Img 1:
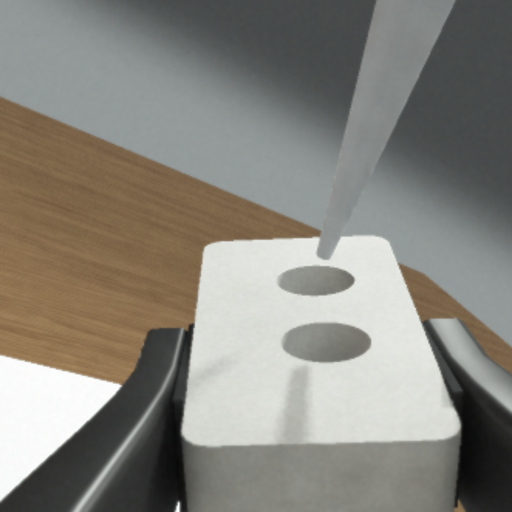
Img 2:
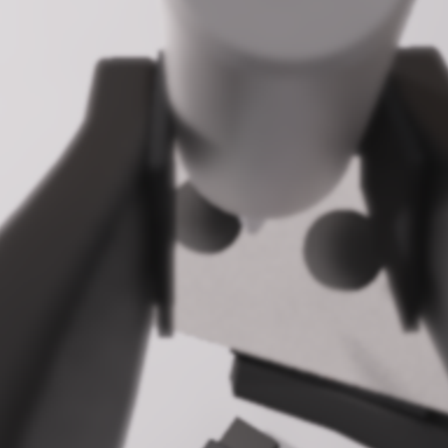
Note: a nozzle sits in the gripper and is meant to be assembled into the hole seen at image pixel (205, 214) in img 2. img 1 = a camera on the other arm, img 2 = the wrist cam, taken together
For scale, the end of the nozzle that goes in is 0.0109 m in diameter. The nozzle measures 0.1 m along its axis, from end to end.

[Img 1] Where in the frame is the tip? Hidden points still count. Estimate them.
(323, 255)
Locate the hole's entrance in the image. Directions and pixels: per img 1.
(315, 280)
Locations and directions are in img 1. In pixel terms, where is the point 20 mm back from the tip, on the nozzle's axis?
(369, 125)
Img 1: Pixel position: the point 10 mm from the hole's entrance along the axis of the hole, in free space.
(315, 216)
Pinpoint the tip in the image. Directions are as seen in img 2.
(252, 227)
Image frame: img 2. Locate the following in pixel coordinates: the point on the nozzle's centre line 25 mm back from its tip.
(257, 187)
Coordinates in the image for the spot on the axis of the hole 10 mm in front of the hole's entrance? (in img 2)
(183, 214)
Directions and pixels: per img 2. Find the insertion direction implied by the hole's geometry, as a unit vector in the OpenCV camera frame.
[0.38, 0.07, 0.92]
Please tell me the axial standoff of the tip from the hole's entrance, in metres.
0.0076
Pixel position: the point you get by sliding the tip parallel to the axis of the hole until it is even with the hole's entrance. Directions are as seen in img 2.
(266, 226)
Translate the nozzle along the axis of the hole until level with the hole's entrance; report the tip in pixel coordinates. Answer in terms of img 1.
(323, 305)
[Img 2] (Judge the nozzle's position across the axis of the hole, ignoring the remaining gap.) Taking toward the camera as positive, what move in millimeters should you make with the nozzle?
-9.2 mm
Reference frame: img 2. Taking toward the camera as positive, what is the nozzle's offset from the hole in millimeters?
9.2 mm
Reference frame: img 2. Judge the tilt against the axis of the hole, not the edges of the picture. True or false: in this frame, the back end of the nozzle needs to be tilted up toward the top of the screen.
False
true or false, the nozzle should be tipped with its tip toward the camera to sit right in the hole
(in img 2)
true
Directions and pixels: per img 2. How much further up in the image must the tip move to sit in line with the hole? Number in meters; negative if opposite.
0.0018
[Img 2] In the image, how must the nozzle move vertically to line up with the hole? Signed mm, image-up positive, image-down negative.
+1.8 mm
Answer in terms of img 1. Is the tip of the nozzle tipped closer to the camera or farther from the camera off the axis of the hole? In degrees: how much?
13.4° farther
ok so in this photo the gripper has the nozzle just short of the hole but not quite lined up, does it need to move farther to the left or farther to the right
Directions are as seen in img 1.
farther to the left
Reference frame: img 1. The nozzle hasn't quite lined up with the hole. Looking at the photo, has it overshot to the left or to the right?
It has overshot to the right.
